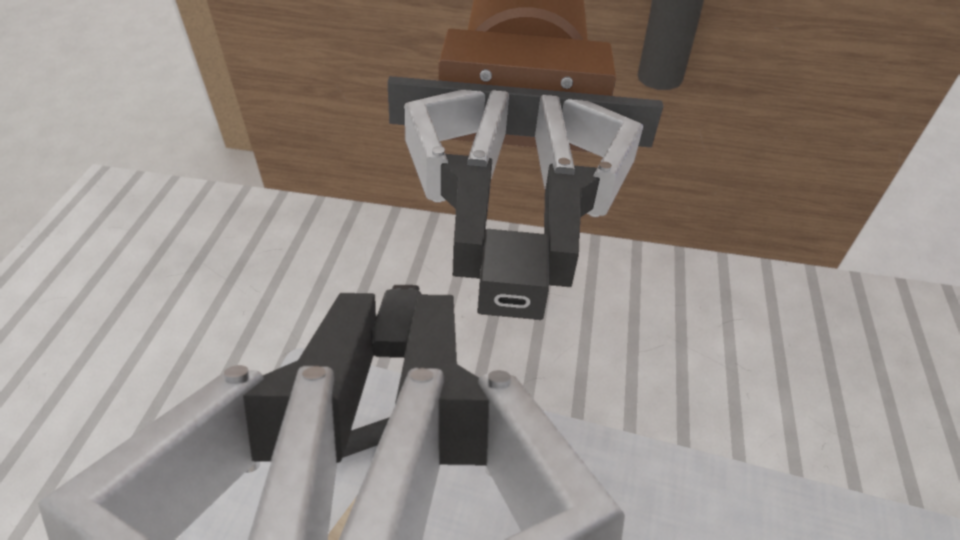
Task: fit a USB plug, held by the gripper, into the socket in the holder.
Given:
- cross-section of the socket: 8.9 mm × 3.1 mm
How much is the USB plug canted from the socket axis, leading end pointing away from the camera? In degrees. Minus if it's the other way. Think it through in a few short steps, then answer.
If it were straight, the USB plug would be seen about 47° from end-on
It's seen about 25° from end-on
Its tail end leans 47 - 25 = 22° closer to the camera, so its leading end points farther from the camera
Answer: +22
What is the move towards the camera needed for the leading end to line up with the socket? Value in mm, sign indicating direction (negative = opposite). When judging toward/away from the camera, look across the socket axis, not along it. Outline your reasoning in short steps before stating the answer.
Leading end at (405, 288), socket at (512, 301)
Gap along the axis ≈ 3.8 mm
Pushed straight in, it lands at (408, 279)
Its miss has a component of 7.8 px closer to the camera
Scale that way ≈ 2.28 px/mm
Offset = 7.8 / 2.28 = 3.4 mm
Answer: -3.4
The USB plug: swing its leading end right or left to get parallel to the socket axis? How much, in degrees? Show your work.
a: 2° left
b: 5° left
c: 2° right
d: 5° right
Leading end at (405, 288)
30 mm back along its center line: (393, 335)
If it were straight, that would be at (388, 369)
The difference has a component of 3.3 px right
At about 3.87 px/mm, that's 3.3 / 3.87 = 0.9 mm
Its tail end leans asin(0.9 / 30) = 2° that way, so its leading end points left
Answer: c
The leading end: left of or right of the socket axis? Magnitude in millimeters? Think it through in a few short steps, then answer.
Leading end at (405, 288), socket at (512, 301)
Gap along the axis ≈ 3.8 mm
Pushed straight in, it lands at (408, 279)
Its miss has a component of 106.2 px left
Scale that way ≈ 3.29 px/mm
Offset = 106.2 / 3.29 = 32.3 mm
Answer: 32.3 mm left
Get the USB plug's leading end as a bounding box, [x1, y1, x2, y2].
[392, 284, 419, 292]
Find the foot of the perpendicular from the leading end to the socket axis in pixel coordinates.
(511, 310)
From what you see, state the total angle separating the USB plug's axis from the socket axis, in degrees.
22
